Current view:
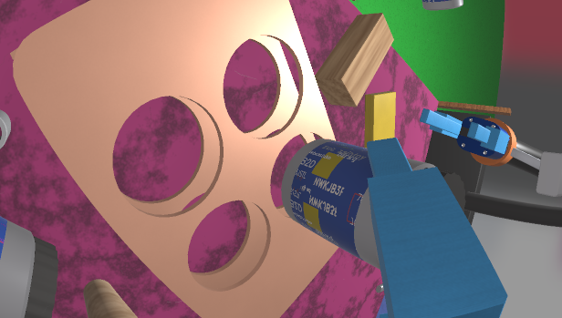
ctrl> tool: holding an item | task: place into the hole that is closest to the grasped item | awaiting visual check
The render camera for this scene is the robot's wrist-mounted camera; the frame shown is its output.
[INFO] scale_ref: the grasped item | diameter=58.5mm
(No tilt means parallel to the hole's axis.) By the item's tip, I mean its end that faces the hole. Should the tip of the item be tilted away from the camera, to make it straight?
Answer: No

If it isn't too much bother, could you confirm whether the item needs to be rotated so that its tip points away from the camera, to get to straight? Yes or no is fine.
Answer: No
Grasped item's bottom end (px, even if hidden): [317, 182]
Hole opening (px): [304, 176]
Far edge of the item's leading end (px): [343, 190]
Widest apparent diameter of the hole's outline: 88 px
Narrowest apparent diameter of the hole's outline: 58 px
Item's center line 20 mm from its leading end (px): [338, 190]
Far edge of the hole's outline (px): [329, 184]
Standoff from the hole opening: 12.2 mm
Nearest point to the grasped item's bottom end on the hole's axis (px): [317, 180]
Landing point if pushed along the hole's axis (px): [303, 178]
